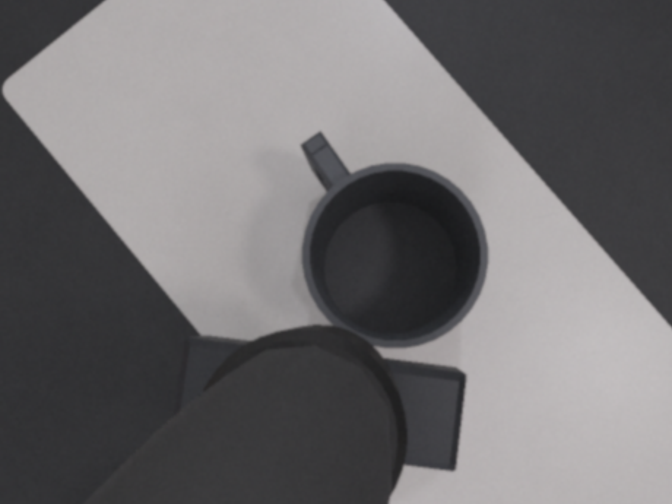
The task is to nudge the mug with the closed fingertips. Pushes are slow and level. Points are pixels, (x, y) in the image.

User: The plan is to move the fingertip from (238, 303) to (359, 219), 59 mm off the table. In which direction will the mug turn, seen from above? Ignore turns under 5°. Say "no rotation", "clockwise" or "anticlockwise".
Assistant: clockwise
